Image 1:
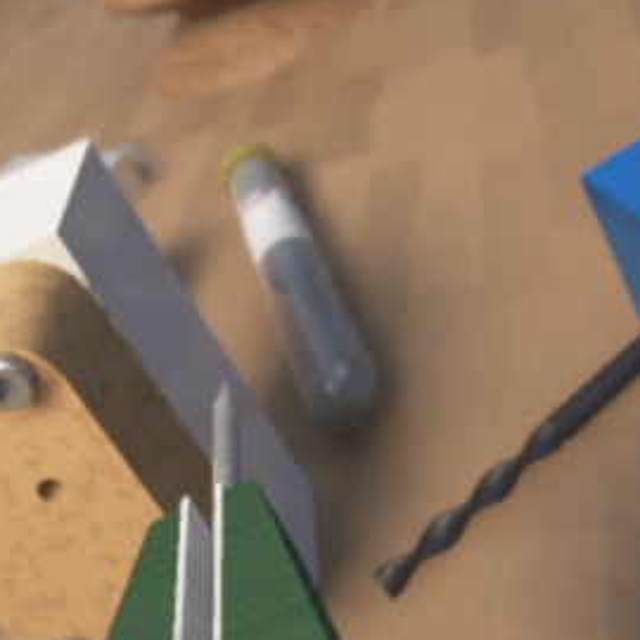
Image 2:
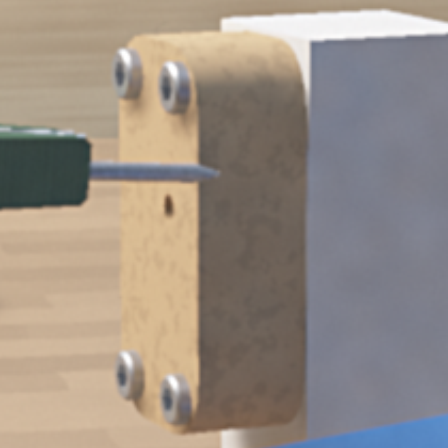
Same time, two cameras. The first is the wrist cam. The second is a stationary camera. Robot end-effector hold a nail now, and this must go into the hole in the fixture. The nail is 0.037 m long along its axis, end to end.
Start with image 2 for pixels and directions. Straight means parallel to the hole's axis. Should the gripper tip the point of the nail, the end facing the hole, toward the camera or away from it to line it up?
Toward the camera

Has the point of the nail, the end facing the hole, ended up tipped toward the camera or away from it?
Away from it

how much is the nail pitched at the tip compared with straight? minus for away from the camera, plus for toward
-5°

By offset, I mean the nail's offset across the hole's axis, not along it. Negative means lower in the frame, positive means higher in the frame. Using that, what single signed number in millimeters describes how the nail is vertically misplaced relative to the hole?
+3.9 mm

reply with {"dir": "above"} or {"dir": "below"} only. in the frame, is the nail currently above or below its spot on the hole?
{"dir": "above"}

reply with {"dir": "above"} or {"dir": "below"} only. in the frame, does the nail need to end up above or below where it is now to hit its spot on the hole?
{"dir": "below"}

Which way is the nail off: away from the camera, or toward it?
toward

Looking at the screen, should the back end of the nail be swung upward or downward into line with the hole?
downward

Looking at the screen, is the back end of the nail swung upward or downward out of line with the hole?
upward
